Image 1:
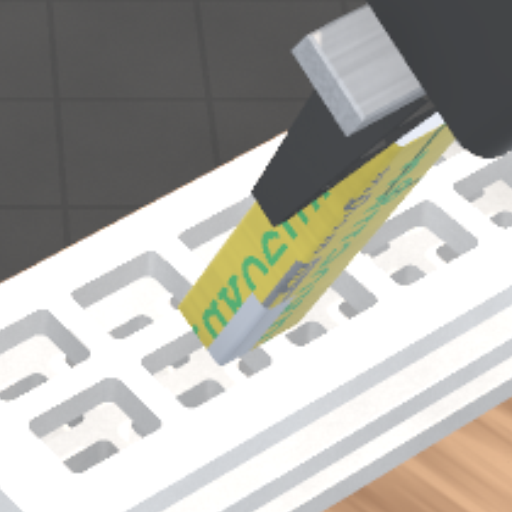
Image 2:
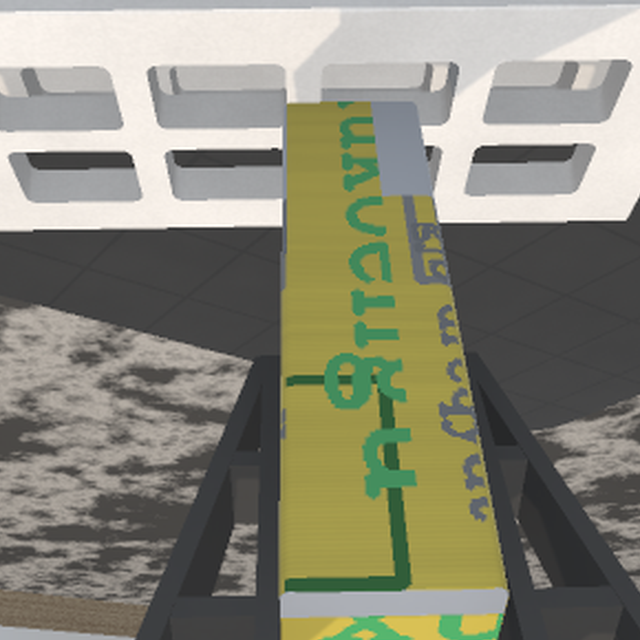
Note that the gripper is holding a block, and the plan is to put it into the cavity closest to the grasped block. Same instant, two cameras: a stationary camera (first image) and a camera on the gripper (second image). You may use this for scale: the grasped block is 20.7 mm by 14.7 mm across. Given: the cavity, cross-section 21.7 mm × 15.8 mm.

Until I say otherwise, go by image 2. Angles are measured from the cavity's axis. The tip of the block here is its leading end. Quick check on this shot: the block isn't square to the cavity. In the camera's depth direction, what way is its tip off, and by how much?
Away from the camera, 20°
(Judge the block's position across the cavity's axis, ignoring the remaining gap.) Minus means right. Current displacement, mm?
6.6 mm
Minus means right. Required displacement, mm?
-6.6 mm
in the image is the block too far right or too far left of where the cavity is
too far left
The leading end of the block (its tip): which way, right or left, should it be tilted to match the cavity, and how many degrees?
Right, 2°
